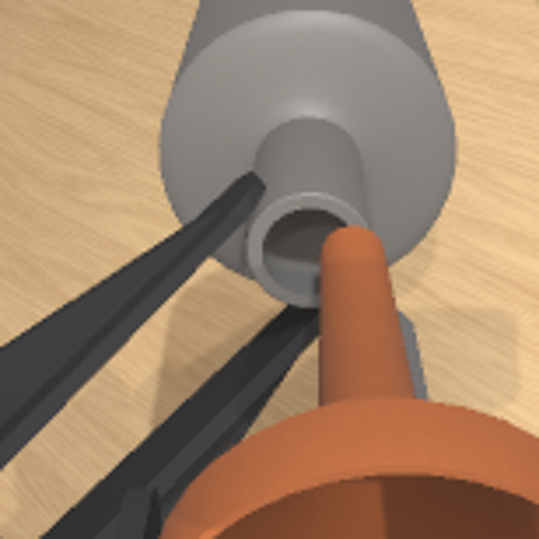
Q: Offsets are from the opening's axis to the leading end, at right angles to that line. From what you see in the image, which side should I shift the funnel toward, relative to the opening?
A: The left
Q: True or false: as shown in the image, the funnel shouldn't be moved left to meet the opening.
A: False
